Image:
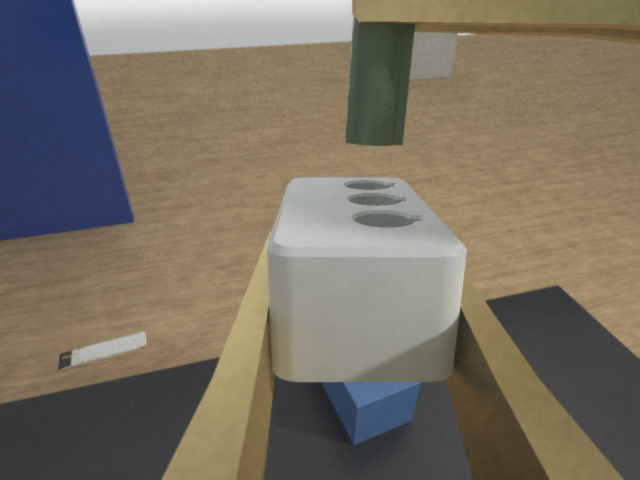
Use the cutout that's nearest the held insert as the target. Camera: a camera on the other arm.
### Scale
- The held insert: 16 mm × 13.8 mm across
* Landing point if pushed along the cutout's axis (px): (367, 195)
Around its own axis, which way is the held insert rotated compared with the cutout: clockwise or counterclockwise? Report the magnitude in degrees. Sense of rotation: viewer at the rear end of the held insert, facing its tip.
Clockwise, 7 degrees
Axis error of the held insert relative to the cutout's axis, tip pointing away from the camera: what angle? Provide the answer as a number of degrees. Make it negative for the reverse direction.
-1
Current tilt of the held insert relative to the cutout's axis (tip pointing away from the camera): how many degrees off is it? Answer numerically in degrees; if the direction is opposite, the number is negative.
-1
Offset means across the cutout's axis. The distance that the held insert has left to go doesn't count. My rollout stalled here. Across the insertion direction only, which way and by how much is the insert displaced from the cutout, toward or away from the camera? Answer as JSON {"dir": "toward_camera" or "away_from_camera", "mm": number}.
{"dir": "away_from_camera", "mm": 3.7}
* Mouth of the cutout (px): (374, 198)
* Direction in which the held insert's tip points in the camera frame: [-0.05, 0.95, 0.31]
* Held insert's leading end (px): (369, 143)
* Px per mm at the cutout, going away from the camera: 0.8
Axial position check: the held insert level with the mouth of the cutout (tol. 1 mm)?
No
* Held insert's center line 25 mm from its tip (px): (377, 46)
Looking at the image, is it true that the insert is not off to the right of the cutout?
Yes
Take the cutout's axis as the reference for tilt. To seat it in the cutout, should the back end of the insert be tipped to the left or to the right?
left
